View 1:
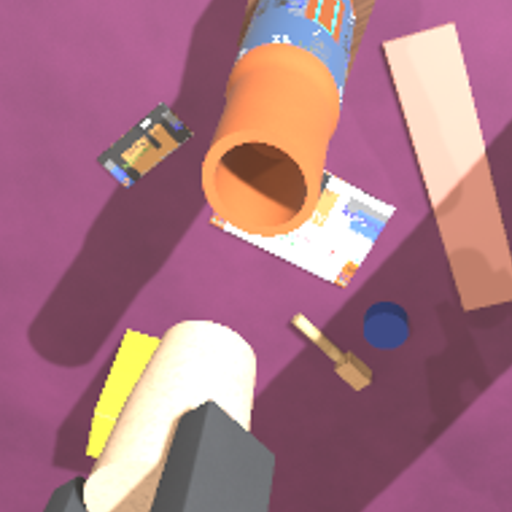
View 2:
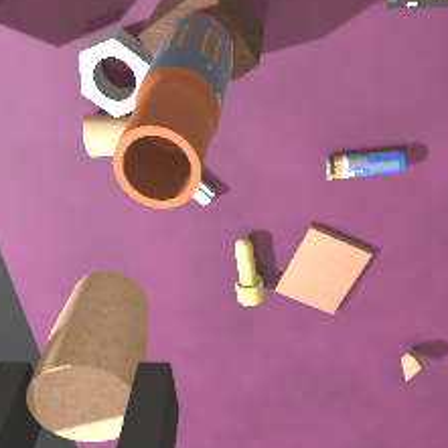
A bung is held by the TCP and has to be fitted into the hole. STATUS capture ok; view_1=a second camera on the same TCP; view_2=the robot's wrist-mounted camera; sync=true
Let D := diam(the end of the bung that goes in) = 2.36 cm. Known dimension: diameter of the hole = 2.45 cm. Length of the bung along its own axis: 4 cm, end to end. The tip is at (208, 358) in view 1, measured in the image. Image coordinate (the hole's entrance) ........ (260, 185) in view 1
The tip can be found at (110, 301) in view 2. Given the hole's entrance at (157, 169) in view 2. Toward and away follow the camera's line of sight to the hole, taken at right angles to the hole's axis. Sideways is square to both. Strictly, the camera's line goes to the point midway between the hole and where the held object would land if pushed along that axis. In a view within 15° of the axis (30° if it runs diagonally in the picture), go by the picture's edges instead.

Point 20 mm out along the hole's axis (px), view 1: (250, 225)
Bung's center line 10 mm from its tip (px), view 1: (196, 392)
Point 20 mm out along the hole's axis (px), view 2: (147, 196)
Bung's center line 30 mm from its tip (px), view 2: (91, 376)
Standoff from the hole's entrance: 75.5 mm
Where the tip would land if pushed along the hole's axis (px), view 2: (155, 173)
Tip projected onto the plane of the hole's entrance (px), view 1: (258, 179)
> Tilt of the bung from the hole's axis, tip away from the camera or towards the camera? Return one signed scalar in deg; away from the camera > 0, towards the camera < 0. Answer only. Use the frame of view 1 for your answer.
-2.9
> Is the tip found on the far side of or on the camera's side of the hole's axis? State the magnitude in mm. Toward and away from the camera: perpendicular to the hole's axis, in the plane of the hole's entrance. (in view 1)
Camera's side, 1.6 mm
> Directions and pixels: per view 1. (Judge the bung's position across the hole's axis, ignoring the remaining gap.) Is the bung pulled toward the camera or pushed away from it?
pulled
